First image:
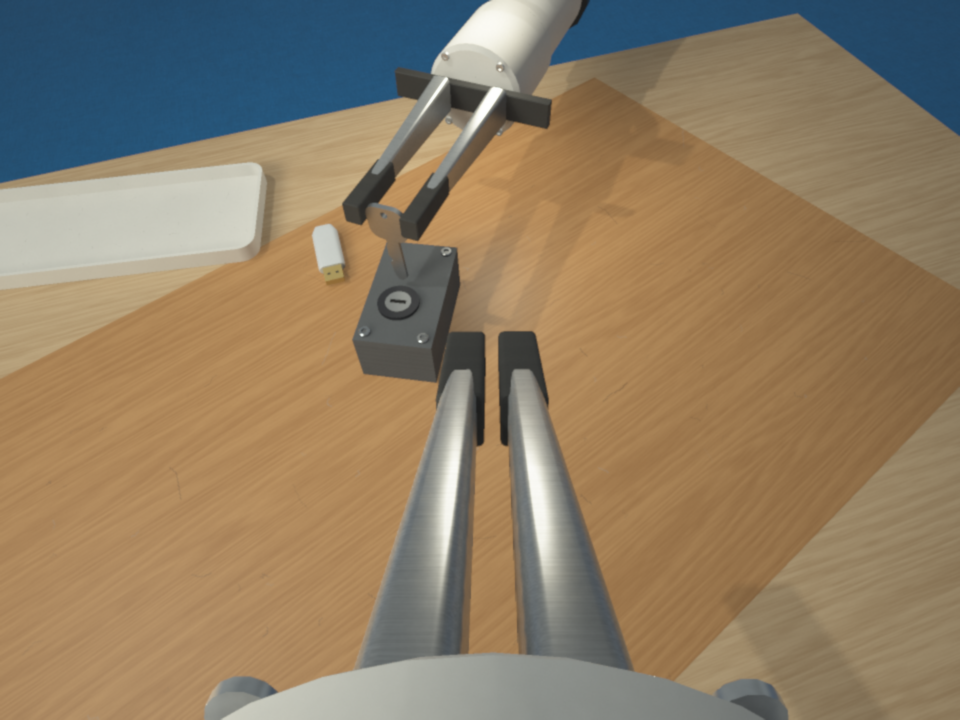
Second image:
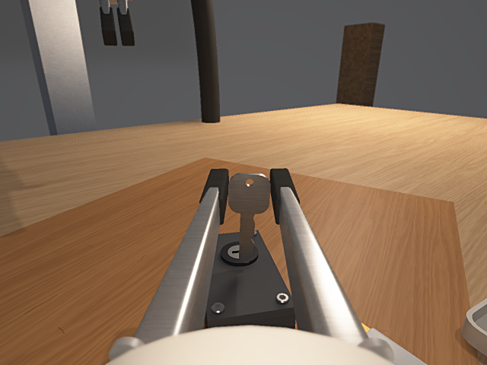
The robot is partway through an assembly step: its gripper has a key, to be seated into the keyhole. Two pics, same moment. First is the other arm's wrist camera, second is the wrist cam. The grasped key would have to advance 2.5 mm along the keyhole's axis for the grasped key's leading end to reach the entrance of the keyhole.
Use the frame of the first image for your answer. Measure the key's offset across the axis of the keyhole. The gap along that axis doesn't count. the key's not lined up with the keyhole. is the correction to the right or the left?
to the left
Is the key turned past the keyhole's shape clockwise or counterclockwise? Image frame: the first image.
clockwise
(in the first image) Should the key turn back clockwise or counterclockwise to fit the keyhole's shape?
counterclockwise
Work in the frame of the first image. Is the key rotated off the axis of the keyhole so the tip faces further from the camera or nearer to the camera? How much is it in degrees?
Further, 1°
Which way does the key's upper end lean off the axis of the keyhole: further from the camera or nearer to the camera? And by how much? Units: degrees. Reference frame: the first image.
Nearer, 1°
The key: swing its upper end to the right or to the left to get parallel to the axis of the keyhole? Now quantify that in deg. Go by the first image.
Right, 3°
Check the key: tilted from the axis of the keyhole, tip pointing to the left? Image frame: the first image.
No
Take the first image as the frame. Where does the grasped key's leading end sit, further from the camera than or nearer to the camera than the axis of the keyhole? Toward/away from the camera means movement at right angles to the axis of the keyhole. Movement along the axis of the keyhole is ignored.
Further
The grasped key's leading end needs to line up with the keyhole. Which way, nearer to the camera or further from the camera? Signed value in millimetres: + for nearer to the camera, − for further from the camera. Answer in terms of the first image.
14.1
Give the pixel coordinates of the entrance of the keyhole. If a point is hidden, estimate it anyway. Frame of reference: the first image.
(398, 301)
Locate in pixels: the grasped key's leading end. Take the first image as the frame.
(402, 278)
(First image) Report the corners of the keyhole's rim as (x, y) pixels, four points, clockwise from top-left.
(390, 298), (406, 300), (405, 303), (389, 302)
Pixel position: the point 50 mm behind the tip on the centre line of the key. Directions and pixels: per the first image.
(384, 210)
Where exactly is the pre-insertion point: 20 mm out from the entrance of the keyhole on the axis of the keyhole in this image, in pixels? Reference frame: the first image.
(392, 276)
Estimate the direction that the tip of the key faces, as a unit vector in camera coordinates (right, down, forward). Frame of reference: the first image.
[0.07, 0.56, 0.83]
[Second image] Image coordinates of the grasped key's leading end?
(246, 262)
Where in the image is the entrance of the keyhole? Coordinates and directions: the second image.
(239, 251)
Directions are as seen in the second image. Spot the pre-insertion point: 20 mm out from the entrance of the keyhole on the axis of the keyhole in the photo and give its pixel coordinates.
(239, 222)
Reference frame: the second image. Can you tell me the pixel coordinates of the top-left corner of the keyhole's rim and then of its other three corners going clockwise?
(231, 251), (246, 249), (247, 251), (232, 253)
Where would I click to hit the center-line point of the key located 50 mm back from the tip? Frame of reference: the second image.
(249, 178)
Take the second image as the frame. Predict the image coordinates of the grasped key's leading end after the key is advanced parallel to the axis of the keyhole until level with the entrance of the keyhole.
(246, 265)
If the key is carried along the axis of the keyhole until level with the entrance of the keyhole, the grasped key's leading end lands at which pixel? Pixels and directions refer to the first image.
(402, 281)
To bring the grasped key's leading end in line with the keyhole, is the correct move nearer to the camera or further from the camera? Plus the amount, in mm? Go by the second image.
Further, 14.4 mm
